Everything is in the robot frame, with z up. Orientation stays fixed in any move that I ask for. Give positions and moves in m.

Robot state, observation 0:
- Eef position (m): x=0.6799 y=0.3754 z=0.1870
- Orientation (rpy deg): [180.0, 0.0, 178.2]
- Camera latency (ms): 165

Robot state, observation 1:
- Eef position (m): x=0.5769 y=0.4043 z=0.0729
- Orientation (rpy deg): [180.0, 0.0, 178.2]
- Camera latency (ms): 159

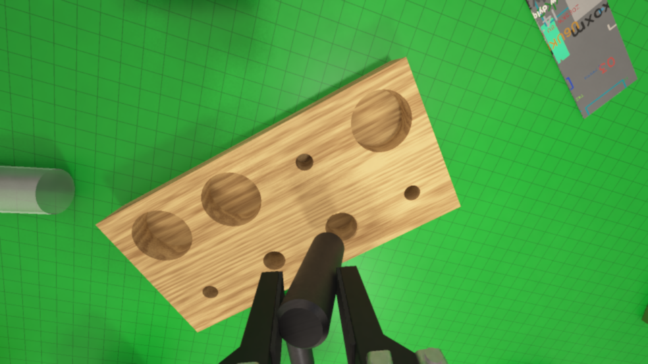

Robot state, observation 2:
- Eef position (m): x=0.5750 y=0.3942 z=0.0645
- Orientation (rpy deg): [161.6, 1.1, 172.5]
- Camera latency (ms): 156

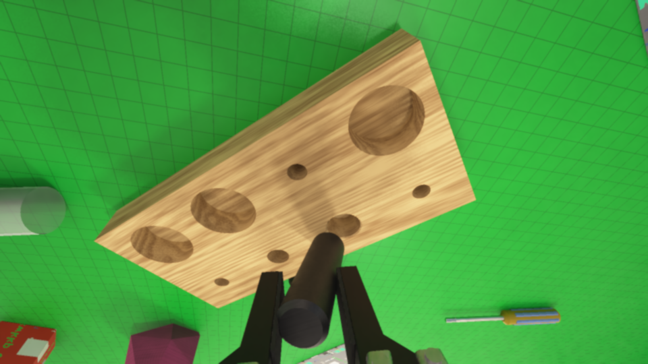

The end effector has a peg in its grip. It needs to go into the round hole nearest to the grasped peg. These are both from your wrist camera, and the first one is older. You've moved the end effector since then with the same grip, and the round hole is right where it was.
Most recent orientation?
[161.6, 1.1, 172.5]
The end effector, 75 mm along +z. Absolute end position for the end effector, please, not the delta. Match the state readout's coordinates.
x=0.5750 y=0.3942 z=0.1395
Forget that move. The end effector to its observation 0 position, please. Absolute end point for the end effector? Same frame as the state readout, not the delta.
x=0.6799 y=0.3754 z=0.1870
